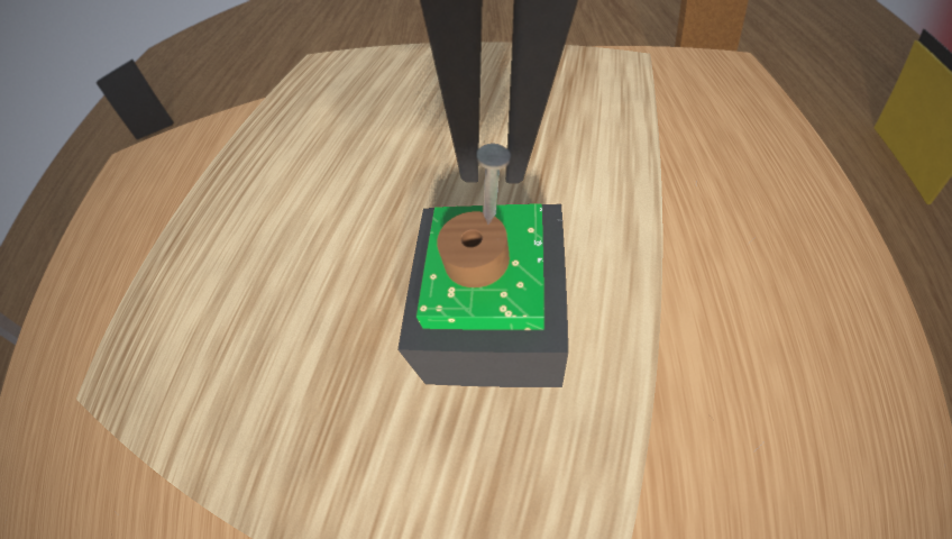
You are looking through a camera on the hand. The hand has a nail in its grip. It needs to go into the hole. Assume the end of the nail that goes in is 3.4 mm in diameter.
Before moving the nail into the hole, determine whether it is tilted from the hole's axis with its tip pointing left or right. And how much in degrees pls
left, 8°

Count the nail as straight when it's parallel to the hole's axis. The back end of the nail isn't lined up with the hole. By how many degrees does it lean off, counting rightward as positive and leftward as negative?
+8°

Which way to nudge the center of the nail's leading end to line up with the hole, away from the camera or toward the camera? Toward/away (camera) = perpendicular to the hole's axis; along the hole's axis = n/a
toward

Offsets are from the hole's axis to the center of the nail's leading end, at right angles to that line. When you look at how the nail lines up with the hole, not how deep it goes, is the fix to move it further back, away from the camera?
No

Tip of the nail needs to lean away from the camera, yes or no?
No

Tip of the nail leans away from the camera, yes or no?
Yes

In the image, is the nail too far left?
No

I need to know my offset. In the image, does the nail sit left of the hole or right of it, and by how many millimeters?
Right of it, 5.4 mm

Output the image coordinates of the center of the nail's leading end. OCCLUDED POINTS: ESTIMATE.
[488, 223]

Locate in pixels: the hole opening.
[471, 238]

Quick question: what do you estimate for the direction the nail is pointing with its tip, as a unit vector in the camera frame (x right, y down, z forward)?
[-0.02, 0.48, 0.88]

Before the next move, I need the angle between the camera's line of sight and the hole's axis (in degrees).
38°

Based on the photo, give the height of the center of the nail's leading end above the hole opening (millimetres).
1.1 mm

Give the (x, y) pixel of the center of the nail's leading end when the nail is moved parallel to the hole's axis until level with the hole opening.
[488, 226]

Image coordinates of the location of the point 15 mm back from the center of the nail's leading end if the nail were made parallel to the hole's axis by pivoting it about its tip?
[481, 186]
